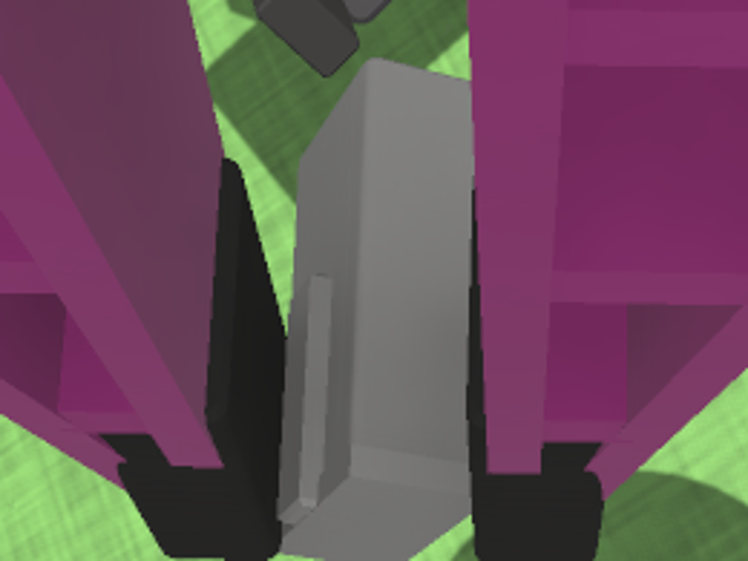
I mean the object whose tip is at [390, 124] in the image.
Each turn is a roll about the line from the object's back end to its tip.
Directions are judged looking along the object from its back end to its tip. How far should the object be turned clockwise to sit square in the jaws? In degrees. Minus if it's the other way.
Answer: -23.9

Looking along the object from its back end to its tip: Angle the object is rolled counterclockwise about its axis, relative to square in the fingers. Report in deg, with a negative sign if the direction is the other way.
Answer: -23.9
